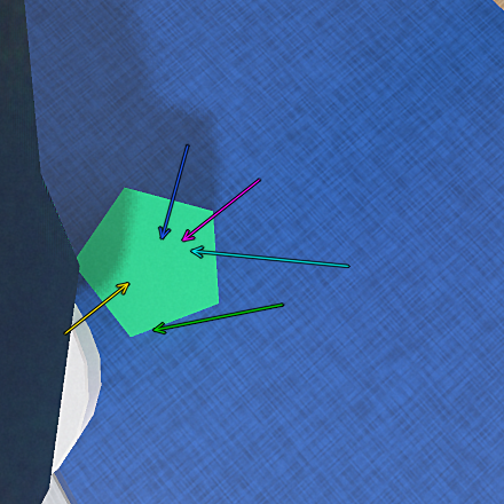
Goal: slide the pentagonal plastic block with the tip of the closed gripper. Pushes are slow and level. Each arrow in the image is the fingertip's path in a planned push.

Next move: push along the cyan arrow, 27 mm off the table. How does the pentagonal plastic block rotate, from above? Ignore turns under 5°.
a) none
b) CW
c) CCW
c
